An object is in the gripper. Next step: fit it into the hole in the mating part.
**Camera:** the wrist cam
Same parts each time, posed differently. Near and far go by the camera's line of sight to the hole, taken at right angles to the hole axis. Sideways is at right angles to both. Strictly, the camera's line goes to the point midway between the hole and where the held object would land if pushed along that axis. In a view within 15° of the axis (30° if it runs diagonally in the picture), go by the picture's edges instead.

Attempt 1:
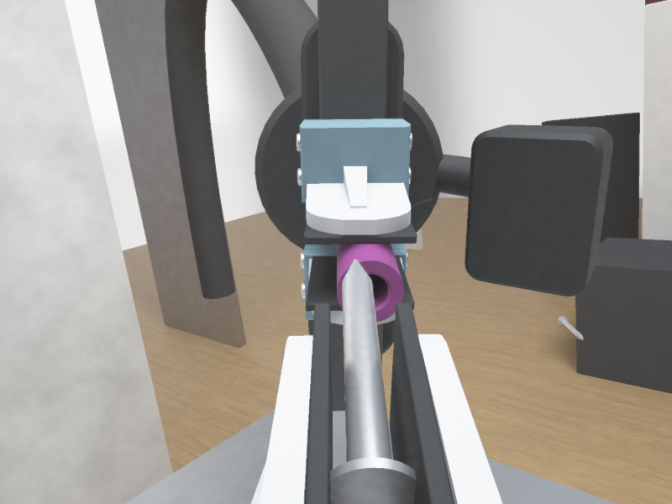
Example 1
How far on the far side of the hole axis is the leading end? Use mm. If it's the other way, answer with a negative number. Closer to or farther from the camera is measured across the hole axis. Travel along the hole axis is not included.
-6.3

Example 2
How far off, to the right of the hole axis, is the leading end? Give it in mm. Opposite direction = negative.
-1.7

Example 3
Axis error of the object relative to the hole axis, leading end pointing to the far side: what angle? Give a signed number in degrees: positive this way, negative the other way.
-12

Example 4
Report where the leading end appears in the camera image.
(355, 260)

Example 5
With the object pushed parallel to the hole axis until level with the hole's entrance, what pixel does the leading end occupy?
(355, 256)

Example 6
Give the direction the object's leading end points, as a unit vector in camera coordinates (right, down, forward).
[-0.01, -0.50, 0.86]

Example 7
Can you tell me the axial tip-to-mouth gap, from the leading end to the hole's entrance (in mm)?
2.2

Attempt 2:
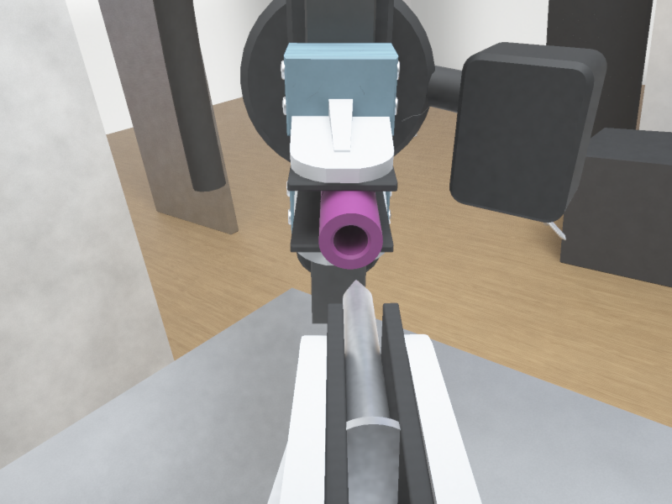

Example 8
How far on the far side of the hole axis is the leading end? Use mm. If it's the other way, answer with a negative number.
2.4

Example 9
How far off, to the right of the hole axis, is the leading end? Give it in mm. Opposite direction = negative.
0.4

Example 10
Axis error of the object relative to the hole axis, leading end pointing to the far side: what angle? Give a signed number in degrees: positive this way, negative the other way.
10

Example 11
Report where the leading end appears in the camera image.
(356, 282)

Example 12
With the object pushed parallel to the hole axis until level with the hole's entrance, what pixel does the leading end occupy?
(354, 253)

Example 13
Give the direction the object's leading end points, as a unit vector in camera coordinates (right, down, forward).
[0.00, -0.34, 0.94]

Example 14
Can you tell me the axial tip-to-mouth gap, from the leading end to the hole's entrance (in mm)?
8.7

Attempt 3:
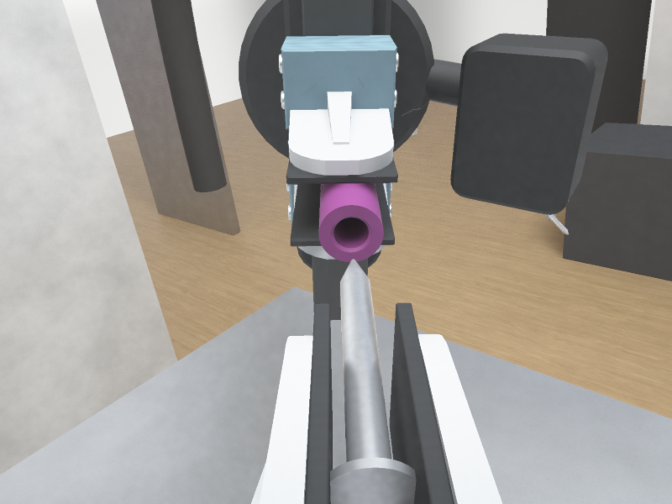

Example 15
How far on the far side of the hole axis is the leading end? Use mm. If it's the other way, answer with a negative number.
0.1

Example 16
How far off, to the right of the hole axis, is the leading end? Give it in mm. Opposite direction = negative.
0.0

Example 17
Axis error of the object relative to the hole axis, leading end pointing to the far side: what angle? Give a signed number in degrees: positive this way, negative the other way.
0

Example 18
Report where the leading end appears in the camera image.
(353, 260)

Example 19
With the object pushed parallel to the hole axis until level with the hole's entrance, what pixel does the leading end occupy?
(351, 234)

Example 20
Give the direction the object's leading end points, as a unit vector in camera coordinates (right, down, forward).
[-0.01, -0.50, 0.86]

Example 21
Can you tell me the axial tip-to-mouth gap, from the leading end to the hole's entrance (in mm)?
8.4

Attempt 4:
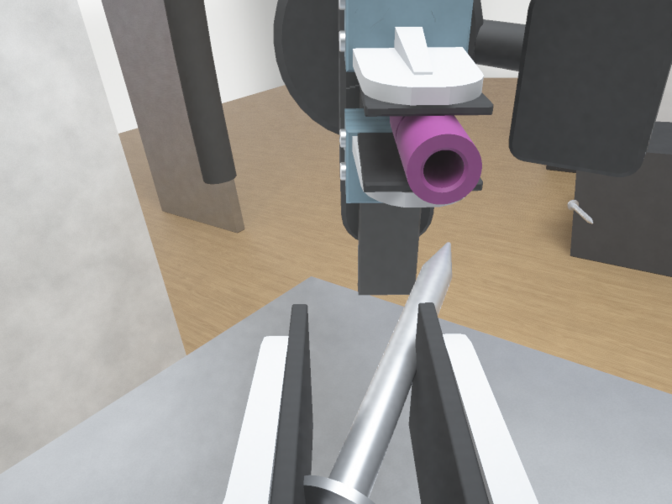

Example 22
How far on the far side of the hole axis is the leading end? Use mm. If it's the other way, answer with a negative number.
8.6

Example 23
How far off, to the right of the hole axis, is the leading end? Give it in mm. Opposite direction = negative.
-3.4

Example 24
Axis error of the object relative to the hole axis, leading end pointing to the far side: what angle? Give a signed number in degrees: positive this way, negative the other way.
-1

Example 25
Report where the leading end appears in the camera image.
(448, 243)

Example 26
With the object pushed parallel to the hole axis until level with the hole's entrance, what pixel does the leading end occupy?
(442, 227)

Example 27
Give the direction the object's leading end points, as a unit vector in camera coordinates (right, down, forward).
[0.40, -0.63, 0.67]

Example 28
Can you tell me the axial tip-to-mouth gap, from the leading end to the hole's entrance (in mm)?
4.9

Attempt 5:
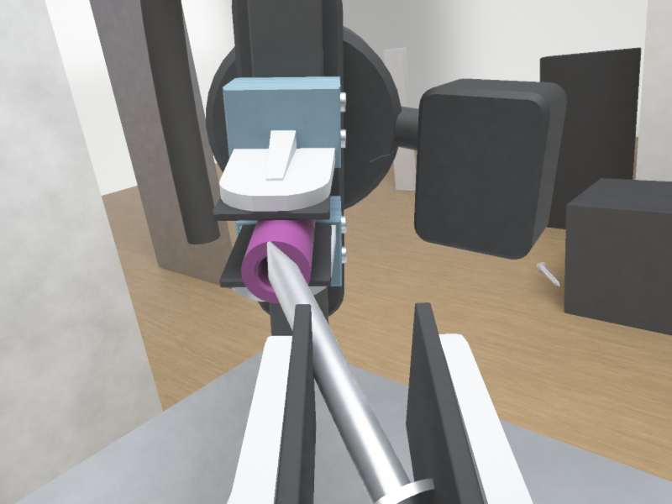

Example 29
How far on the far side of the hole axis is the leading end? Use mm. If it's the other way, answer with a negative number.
-6.3

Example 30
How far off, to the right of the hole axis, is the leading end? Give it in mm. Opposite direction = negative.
-2.0

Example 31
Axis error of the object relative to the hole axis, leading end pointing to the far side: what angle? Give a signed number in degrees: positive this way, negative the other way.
-13

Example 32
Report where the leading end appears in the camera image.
(269, 243)

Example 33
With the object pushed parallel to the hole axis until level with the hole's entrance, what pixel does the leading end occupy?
(271, 233)

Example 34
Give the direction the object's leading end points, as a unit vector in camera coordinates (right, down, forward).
[-0.39, -0.64, 0.66]

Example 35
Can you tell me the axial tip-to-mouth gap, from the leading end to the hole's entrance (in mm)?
3.7

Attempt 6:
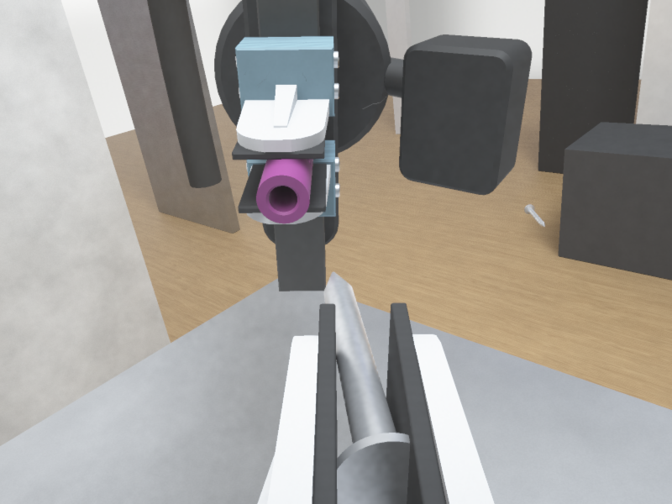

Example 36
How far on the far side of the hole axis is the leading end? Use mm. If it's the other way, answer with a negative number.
-2.1

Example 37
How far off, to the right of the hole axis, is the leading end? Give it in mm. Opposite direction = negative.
10.0

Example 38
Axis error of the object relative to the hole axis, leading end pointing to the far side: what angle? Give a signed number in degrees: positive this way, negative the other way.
7

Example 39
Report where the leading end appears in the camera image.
(333, 273)

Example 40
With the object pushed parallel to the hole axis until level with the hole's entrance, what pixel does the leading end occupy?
(333, 195)

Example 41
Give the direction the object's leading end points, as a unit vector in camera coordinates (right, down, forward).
[-0.11, -0.41, 0.91]

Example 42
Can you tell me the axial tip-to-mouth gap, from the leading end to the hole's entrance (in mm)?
29.2

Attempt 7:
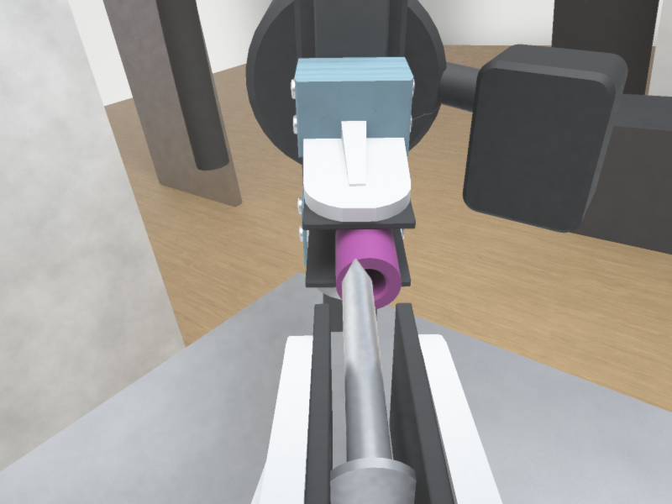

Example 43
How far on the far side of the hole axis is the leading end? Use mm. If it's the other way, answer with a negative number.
-7.1

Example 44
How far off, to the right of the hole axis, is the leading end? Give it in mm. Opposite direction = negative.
-1.8

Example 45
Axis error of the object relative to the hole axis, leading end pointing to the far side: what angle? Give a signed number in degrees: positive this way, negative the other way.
3

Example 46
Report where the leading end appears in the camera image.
(355, 260)

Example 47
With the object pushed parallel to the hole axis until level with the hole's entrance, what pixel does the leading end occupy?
(354, 249)

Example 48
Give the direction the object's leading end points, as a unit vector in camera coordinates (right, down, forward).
[-0.01, -0.50, 0.86]

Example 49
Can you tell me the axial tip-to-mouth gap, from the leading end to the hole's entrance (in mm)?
3.0
